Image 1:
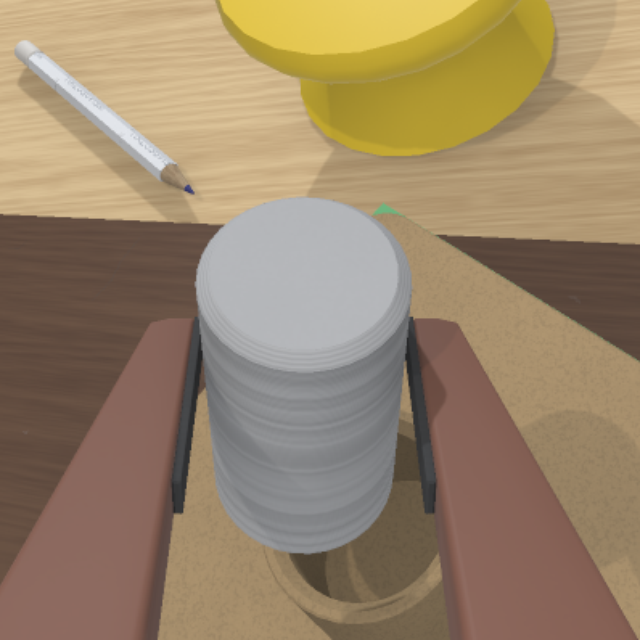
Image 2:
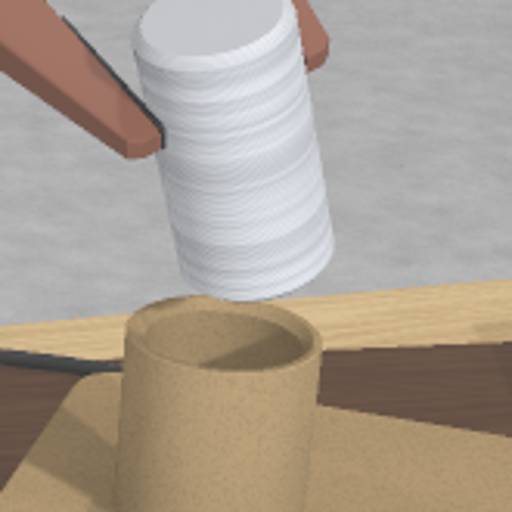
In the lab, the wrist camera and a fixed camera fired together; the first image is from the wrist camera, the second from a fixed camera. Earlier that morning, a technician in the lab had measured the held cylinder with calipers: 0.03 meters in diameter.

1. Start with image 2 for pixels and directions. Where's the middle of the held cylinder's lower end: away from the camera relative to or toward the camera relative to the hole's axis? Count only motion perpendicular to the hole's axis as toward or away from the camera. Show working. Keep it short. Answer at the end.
Image 2: bottom at (258, 260), hole at (224, 332)
Image 1: bottom at (303, 472), hole at (361, 507)
Let g be the gap along the axis, d the offset away from image 2's camera, and s the offset to the right in image 2
s ≈ 5.2 mm
In image 2 it looks 14.3 mm out along the axis: 0.92 g + 0.39 d = 14.3
In image 1 it looks -3.9 mm across the axis (right is positive): -0.94 d - 0.34 s = -3.9
Solving: g = 14.6 mm, d = 2.3 mm
Final answer: Away
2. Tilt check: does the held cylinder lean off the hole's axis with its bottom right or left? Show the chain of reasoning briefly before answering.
Bottom at (258, 260)
50 mm back along its center line: (216, 38)
If it were straight, that would be at (282, 8)
The difference has a component of 62.7 px left
At about 5.5 px/mm, that's 62.7 / 5.5 = 11.4 mm
Its top leans asin(11.4 / 50) = 13° that way, so its bottom points right
Final answer: Right
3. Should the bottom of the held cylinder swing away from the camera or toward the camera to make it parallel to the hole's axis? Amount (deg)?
Toward, 15 degrees
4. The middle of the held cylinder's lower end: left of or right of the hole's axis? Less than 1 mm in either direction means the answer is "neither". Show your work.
Bottom at (258, 260), hole at (224, 332)
Gap along the axis ≈ 14.6 mm
Pushed straight in, it lands at (251, 330)
Its miss has a component of 26.6 px right
Scale that way ≈ 5.16 px/mm
Offset = 26.6 / 5.16 = 5.2 mm
Final answer: Right
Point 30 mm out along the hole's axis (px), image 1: (303, 434)
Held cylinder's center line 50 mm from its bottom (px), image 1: (303, 290)
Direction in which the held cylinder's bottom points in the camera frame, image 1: [0.00, 0.75, 0.67]
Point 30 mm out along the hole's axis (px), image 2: (237, 186)
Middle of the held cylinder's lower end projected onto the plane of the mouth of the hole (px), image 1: (331, 505)
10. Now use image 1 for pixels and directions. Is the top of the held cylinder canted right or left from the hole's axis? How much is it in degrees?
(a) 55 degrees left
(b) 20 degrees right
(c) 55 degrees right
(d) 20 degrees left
b
